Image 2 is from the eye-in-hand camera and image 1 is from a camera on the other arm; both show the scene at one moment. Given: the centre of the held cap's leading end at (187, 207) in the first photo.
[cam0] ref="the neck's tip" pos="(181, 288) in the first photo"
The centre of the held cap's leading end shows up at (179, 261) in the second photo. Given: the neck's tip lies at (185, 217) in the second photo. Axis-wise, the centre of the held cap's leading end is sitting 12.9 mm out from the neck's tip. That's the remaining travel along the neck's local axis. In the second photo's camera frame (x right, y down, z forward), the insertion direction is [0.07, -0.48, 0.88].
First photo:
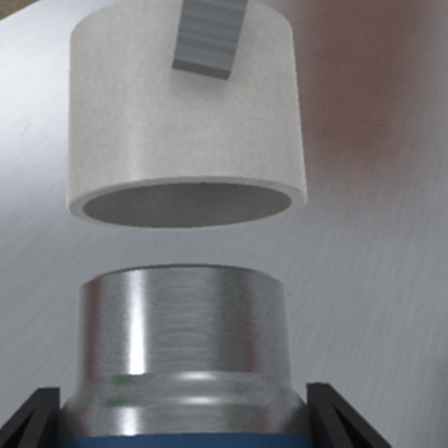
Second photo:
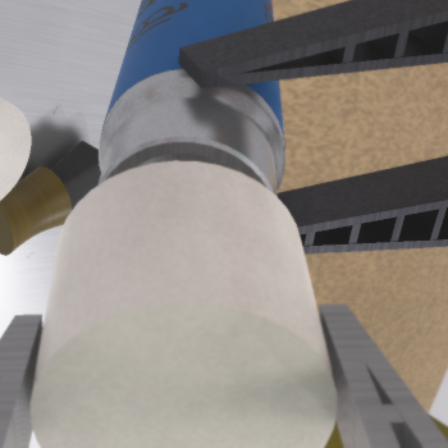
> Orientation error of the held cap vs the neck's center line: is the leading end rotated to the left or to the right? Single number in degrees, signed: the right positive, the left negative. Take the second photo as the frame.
-5
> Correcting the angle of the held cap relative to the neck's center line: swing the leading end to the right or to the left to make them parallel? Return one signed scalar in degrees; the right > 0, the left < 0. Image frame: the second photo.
+5
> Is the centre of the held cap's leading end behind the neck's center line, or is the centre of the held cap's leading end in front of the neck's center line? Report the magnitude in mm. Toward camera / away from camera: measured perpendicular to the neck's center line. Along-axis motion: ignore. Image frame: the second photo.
1.1 mm in front
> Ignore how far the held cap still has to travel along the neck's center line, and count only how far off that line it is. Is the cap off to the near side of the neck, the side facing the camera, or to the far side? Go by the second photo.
near
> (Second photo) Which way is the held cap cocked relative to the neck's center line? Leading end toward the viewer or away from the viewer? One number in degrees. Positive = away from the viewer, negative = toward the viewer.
-1
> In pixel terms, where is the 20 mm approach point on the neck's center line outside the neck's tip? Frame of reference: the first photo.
(179, 166)
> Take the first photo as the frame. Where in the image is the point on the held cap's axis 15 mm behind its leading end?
(184, 119)
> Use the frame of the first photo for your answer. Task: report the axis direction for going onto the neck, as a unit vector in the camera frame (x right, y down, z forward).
[0.02, 0.89, -0.45]
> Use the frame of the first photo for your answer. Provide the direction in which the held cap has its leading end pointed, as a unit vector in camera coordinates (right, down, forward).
[0.03, 0.93, -0.37]
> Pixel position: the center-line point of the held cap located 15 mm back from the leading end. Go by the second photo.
(181, 332)
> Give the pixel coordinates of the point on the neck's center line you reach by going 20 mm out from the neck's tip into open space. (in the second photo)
(176, 297)
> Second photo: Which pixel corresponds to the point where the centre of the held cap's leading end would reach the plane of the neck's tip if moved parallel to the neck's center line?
(184, 212)
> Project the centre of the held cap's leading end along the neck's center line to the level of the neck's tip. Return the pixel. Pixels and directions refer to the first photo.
(188, 288)
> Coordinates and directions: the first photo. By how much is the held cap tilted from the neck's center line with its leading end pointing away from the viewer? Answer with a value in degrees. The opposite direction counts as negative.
+5
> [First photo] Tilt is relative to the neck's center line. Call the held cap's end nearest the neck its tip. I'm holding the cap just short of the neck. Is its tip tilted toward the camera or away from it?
Away from the camera.
